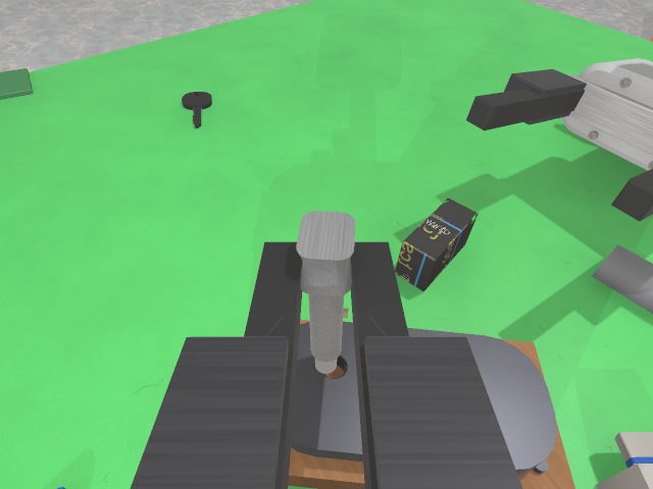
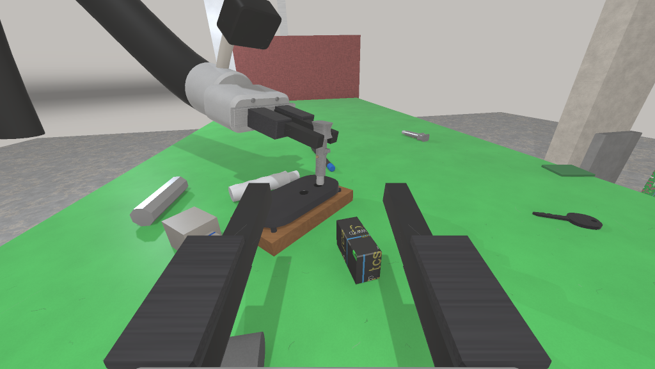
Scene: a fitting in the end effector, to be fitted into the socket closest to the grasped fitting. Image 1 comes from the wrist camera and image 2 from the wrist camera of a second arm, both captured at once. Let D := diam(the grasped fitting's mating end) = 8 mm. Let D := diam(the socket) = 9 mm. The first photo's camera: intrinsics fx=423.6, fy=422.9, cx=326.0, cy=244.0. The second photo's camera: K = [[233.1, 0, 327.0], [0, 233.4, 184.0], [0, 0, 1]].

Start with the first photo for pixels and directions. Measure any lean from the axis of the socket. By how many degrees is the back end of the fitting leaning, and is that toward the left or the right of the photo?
3°, toward the left.
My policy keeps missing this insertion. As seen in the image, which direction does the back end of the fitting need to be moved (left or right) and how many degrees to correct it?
Right, 3 degrees
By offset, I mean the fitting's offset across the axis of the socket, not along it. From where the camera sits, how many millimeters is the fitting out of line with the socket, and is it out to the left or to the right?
3.1 mm, to the left
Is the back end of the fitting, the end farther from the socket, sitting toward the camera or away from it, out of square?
Away from it
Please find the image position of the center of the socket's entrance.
(334, 366)
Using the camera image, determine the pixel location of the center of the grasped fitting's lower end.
(325, 364)
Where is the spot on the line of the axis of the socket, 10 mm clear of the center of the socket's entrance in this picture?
(335, 352)
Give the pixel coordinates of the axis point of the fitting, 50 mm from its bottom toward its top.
(326, 271)
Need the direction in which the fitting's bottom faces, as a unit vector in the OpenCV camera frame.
[0.00, 0.73, 0.69]
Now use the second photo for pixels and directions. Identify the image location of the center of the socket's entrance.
(318, 184)
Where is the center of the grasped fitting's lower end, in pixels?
(320, 183)
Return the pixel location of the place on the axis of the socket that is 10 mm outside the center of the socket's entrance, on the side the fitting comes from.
(317, 176)
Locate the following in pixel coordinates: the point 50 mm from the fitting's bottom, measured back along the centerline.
(321, 137)
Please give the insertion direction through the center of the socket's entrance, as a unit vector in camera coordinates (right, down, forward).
[0.03, 0.90, 0.43]
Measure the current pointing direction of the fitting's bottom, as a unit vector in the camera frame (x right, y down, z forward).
[-0.05, 0.90, 0.43]
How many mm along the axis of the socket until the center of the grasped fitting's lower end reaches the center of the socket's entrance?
0.4 mm
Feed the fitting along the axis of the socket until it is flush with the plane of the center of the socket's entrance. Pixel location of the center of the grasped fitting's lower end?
(320, 183)
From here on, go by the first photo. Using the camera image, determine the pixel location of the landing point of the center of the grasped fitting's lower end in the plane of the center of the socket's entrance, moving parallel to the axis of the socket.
(325, 364)
